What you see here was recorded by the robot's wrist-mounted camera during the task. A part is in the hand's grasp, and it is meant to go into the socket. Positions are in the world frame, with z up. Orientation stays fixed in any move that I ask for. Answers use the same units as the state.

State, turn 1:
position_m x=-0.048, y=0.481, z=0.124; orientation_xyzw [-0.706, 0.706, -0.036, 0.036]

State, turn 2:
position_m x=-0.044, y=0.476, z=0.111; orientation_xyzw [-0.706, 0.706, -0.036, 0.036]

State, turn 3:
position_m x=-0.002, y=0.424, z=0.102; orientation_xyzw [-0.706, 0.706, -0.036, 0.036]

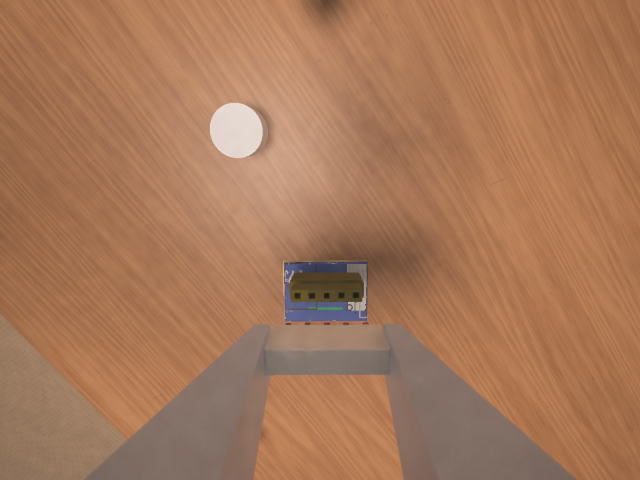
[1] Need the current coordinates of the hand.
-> x=-0.002, y=0.424, z=0.102
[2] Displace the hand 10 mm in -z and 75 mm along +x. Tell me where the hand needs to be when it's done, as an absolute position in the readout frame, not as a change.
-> x=0.073, y=0.424, z=0.092
